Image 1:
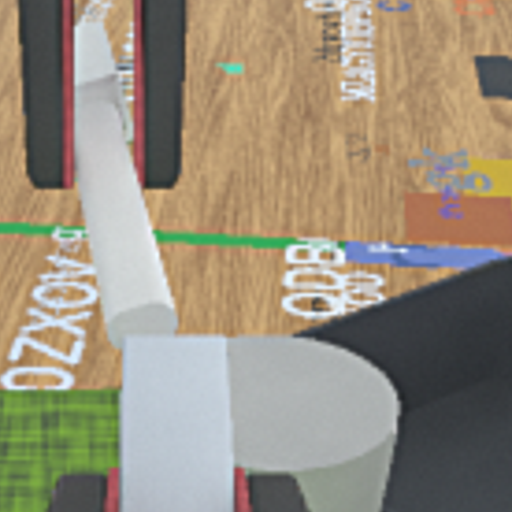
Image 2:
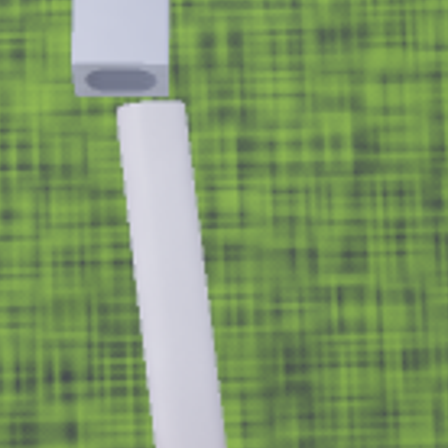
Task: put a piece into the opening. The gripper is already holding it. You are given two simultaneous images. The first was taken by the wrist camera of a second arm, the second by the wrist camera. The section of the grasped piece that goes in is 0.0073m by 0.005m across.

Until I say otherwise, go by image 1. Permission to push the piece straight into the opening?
Not yet. Swing the piece's back end 7 degrees right and 12 degrees towards the camera, pivoting on its tip. Turn it 14 degrees counterclockwise, as seen from its back end. Move the piece 0.0032 m right and 0.0016 m away from the camera. Then slide it straight in.
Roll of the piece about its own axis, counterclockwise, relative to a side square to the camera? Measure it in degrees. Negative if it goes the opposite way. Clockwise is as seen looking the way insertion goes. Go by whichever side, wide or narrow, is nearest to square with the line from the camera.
-3
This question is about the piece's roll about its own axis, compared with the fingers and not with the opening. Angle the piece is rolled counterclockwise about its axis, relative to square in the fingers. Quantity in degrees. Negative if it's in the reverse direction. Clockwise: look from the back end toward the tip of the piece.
-15
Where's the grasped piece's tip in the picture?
(142, 327)
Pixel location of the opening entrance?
(174, 364)
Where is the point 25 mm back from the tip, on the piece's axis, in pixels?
(117, 223)
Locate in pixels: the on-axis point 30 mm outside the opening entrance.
(171, 189)
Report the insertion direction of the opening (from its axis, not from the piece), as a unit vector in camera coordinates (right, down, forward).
[0.00, 0.64, -0.77]
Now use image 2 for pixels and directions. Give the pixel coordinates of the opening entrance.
(121, 80)
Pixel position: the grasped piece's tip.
(150, 107)
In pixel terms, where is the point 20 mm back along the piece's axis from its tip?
(172, 293)
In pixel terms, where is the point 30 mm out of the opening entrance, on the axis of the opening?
(115, 347)
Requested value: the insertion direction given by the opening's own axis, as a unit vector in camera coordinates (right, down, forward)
[0.01, -0.95, 0.30]
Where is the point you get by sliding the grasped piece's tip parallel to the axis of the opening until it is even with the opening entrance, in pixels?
(150, 74)
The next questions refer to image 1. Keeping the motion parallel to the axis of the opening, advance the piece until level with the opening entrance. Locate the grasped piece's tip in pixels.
(142, 353)
